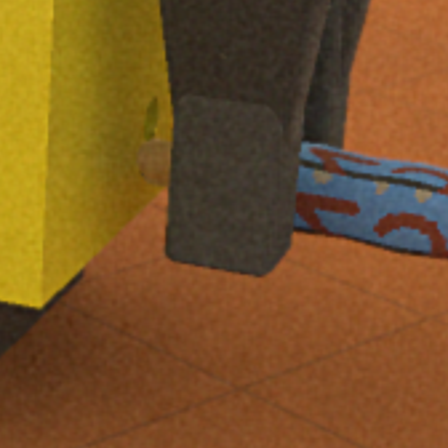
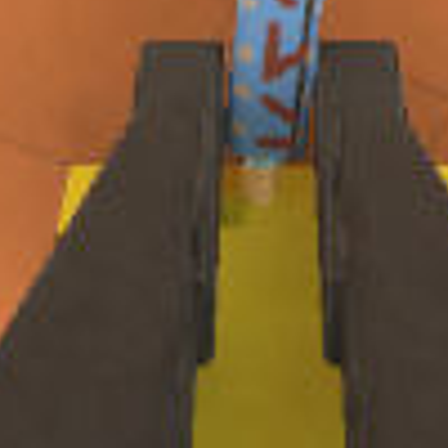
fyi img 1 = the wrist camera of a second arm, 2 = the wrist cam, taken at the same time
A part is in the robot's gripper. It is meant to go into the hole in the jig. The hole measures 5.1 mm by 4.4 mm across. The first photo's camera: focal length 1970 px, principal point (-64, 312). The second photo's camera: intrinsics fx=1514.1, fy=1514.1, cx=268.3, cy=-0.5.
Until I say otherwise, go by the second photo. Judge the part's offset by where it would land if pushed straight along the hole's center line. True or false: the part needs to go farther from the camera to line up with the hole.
False
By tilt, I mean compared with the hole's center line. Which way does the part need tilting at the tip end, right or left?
Right
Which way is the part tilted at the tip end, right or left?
Left
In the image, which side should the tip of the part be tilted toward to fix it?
Right
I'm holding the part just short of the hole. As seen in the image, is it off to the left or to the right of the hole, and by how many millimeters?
To the right, 3.1 mm
